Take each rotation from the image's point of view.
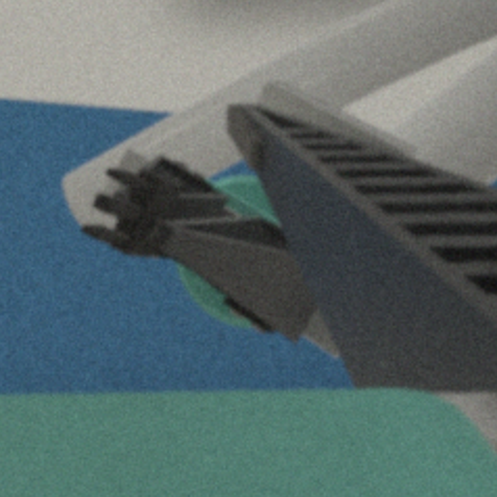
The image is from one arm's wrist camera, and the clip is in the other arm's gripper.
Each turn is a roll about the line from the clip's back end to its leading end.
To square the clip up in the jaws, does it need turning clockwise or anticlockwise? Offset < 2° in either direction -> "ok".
Clockwise
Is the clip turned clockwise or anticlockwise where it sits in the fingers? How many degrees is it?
7° anticlockwise
